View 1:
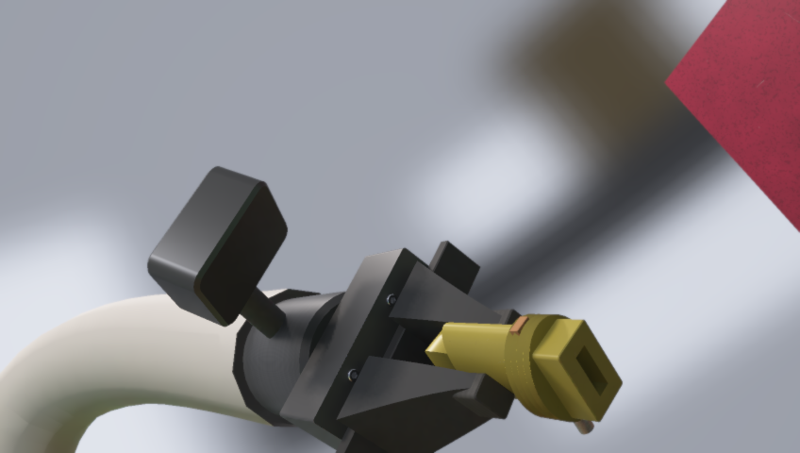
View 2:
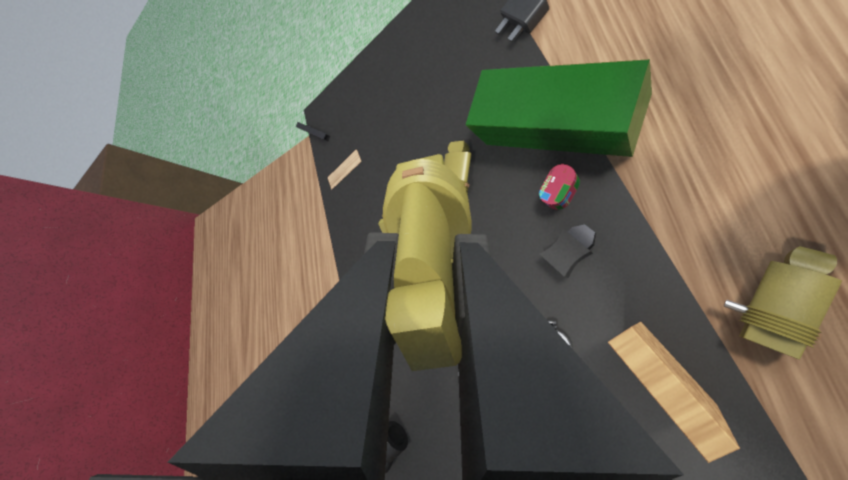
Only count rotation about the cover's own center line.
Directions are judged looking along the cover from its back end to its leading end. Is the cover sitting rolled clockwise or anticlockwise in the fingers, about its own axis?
anticlockwise

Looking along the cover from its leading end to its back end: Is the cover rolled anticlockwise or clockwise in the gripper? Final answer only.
clockwise

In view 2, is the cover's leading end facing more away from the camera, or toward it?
away

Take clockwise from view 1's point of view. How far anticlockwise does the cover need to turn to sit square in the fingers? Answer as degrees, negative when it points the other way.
15

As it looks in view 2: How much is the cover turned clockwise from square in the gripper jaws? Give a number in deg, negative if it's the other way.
-15
